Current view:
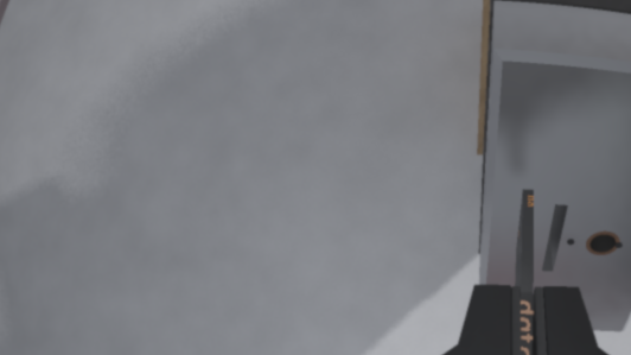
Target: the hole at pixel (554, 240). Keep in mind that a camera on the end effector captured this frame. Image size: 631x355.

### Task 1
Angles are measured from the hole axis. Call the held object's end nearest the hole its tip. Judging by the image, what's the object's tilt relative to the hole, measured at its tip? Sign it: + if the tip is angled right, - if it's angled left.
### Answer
3°
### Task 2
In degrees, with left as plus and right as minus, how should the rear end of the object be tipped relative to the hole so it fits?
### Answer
-3°
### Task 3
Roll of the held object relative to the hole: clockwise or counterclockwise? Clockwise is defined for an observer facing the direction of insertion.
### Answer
counterclockwise
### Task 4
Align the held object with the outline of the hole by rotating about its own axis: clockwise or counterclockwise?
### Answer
clockwise
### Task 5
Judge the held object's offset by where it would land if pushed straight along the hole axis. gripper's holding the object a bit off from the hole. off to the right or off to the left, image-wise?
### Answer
to the left
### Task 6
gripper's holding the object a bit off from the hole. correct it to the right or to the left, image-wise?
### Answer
to the right
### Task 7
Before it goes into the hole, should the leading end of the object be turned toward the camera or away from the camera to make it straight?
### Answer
away
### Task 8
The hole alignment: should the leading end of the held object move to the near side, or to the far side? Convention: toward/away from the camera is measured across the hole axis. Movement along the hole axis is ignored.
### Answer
far side
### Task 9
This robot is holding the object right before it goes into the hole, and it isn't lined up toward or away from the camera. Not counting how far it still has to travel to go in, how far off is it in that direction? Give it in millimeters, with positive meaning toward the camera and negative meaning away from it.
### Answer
+24 mm
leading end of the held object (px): [524, 222]
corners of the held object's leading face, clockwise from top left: [522, 188], [533, 188], [525, 249], [516, 249]
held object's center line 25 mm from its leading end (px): [521, 339]
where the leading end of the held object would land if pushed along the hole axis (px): [521, 171]
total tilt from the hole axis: 15 degrees
